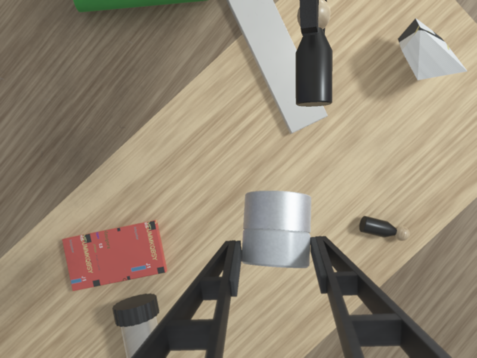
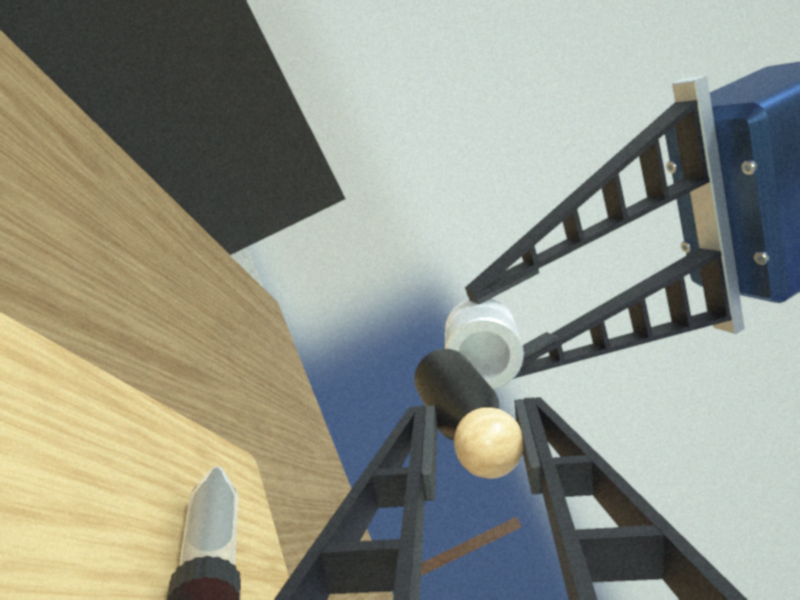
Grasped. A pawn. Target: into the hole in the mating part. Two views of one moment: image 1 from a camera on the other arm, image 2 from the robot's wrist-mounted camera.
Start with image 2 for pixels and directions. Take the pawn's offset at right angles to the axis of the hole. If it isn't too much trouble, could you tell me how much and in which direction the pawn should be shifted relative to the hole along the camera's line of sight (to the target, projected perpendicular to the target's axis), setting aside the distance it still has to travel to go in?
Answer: 10 mm away from the camera
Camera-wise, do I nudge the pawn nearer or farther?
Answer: farther
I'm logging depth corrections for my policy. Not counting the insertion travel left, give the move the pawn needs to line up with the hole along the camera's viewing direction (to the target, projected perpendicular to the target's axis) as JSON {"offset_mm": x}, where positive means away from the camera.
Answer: {"offset_mm": 10}
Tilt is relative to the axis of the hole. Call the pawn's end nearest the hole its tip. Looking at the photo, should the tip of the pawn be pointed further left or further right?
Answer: It should be pointed further right.
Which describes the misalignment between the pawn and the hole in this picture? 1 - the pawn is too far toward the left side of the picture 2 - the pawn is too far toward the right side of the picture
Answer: 1
